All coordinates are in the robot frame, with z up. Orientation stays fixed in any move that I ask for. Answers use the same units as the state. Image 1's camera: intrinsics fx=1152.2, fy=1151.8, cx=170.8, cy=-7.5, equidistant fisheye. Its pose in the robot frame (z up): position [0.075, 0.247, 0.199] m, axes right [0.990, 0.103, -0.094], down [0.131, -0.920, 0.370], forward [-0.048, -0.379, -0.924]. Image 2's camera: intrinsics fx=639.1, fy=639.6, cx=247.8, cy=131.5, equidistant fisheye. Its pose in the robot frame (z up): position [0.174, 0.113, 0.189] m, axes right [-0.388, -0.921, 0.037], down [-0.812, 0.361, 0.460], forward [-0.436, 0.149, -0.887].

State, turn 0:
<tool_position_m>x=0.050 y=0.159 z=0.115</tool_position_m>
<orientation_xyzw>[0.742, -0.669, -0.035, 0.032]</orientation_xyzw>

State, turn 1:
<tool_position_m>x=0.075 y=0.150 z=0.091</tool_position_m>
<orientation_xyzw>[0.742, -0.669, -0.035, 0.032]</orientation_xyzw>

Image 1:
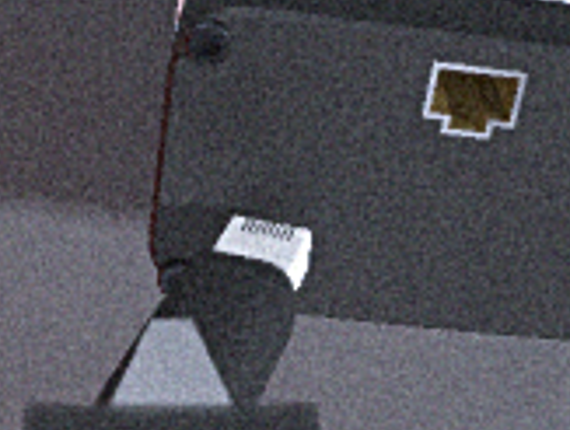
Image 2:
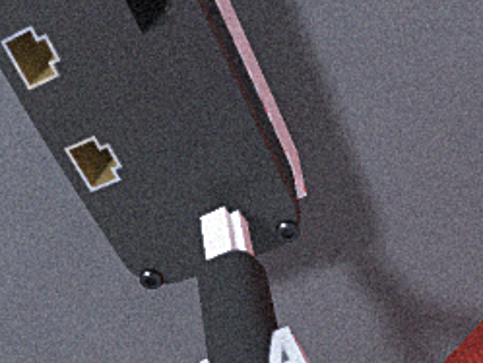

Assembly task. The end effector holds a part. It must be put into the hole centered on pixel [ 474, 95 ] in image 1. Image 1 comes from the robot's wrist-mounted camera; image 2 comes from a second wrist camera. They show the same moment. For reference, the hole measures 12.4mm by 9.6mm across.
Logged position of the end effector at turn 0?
x=0.050 y=0.159 z=0.115
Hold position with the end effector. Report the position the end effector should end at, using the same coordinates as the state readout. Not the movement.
x=0.075 y=0.150 z=0.091
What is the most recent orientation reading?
[0.742, -0.669, -0.035, 0.032]
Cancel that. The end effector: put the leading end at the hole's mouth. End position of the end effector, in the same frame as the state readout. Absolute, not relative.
x=0.101 y=0.175 z=0.085
